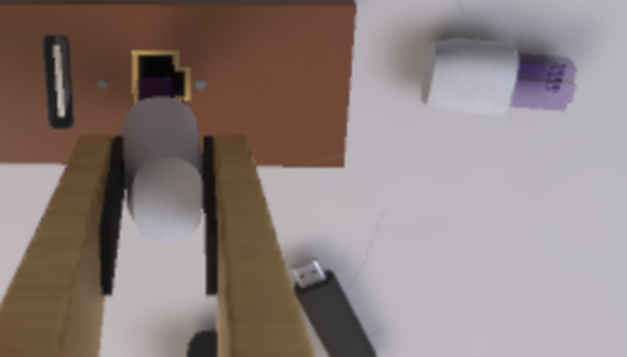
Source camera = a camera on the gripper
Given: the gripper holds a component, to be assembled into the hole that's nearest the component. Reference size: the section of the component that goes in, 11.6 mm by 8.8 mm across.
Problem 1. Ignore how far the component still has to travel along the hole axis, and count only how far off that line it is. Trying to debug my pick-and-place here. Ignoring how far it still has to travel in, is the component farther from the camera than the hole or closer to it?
Farther

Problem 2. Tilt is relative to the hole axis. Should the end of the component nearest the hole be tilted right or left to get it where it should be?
right

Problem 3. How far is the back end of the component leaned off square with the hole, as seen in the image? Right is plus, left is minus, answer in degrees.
7°

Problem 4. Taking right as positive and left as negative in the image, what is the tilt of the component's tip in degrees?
-7°
